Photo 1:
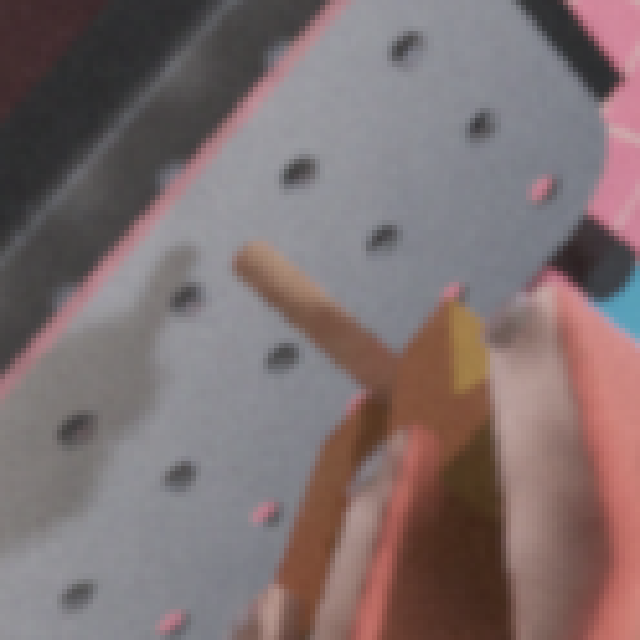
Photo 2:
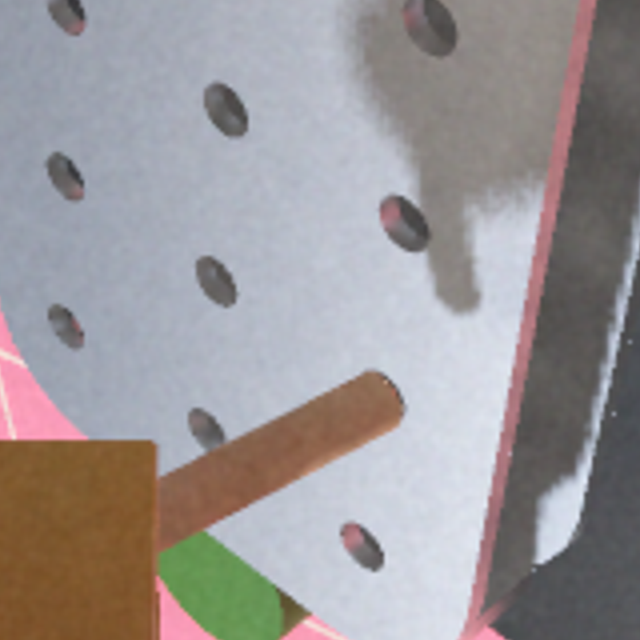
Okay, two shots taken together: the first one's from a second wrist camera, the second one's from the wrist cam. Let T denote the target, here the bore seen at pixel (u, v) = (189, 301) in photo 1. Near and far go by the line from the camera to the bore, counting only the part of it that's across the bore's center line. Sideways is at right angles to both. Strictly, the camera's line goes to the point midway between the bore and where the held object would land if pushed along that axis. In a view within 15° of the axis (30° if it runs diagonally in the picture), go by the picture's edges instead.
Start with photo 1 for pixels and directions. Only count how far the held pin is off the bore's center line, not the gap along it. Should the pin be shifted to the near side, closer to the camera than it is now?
No
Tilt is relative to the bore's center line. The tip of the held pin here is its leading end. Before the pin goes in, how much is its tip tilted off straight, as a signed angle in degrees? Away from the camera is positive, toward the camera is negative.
-10.8°
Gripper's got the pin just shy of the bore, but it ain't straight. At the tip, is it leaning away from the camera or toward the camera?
Toward
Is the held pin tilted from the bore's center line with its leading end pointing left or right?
Left
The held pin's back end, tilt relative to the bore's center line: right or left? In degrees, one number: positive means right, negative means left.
+3.3
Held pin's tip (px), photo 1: (247, 256)
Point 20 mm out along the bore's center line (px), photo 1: (277, 395)
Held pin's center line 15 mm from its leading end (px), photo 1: (334, 332)
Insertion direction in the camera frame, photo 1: [-0.62, -0.47, 0.62]
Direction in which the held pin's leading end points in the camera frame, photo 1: [-0.71, -0.53, 0.46]
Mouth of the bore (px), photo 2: (404, 223)
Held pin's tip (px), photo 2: (384, 398)
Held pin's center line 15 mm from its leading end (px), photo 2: (233, 476)
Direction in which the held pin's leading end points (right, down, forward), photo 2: [0.82, -0.37, 0.43]
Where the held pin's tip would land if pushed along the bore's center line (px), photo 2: (451, 347)
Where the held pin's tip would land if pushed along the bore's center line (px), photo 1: (210, 219)
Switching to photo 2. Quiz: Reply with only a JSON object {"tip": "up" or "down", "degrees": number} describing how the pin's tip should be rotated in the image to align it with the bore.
{"tip": "up", "degrees": 8.6}
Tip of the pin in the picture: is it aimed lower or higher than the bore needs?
lower
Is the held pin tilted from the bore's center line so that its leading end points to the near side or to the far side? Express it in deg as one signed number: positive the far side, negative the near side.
-7.3
